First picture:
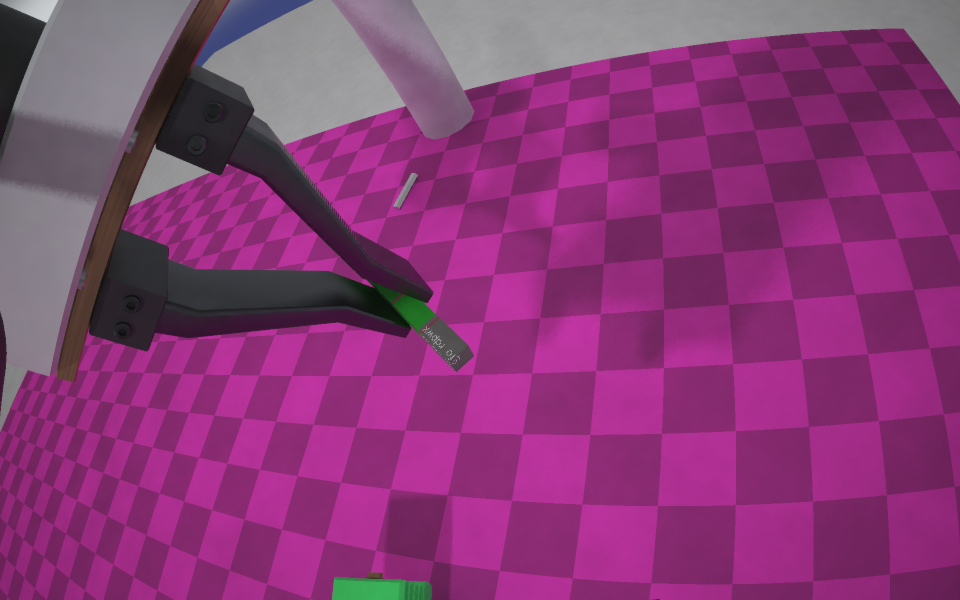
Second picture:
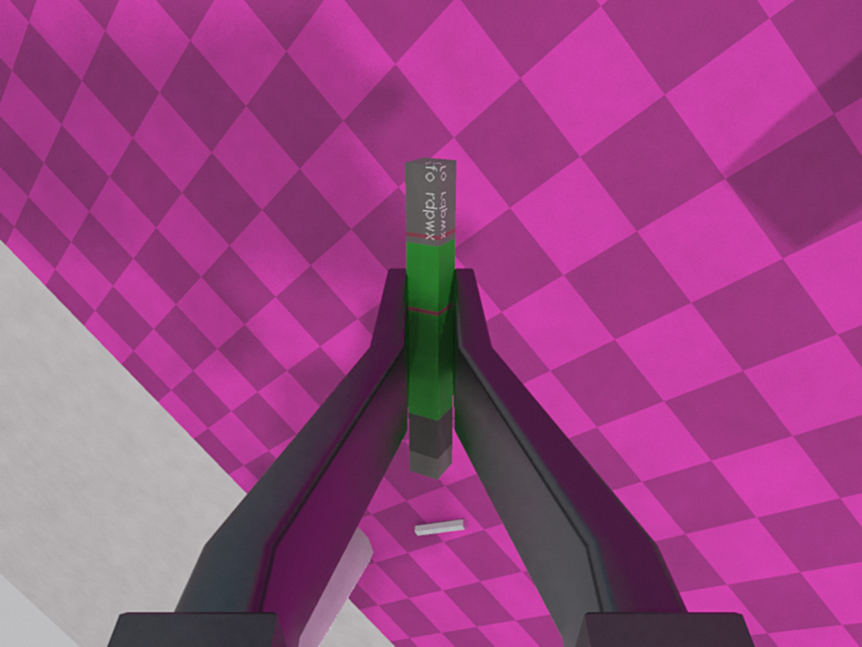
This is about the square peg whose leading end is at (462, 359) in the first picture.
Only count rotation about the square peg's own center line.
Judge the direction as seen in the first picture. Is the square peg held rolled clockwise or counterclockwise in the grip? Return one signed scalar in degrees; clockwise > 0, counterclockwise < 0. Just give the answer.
28.5

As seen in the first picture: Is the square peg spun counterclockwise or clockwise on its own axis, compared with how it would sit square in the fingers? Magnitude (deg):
clockwise, 28.5 degrees
